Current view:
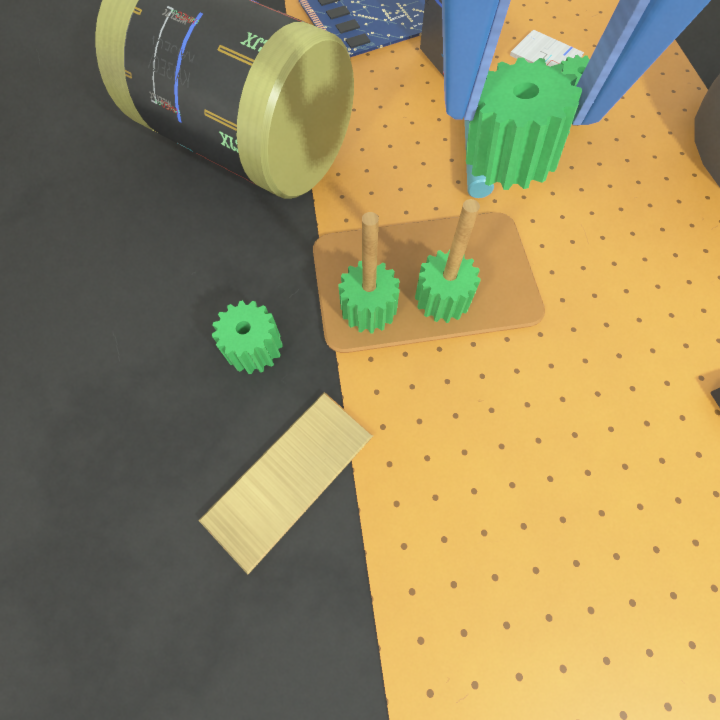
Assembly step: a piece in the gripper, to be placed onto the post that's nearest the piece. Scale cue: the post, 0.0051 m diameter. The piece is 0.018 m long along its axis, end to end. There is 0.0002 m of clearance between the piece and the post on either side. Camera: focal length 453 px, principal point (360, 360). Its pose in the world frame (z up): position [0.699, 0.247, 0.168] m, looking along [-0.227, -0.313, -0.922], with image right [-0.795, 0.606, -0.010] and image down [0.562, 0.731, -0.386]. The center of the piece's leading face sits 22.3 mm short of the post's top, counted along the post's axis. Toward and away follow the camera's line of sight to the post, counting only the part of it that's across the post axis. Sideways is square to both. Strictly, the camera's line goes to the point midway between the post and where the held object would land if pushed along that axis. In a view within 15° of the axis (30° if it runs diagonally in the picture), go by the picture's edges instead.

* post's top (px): (471, 205)
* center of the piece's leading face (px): (511, 156)
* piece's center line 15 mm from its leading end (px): (523, 101)
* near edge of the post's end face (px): (469, 212)
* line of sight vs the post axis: 43 degrees
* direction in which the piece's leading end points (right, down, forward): [0.12, 0.42, 0.90]
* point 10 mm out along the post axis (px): (479, 181)
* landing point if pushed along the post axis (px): (489, 215)

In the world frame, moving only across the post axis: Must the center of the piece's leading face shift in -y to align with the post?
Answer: yes

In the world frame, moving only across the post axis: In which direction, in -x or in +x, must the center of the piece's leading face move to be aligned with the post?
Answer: +x

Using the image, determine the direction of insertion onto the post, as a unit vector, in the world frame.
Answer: [0.00, 0.00, -1.00]

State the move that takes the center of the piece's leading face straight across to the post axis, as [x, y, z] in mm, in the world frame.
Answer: [1.9, -6.0, 0.0]

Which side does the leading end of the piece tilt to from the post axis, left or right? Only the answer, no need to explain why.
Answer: right

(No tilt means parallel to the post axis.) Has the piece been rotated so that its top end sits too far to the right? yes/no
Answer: no

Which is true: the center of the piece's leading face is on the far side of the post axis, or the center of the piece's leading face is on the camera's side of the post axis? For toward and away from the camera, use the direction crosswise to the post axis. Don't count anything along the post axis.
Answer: camera's side

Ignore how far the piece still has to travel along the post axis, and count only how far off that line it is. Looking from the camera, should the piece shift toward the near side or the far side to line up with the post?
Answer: Far side
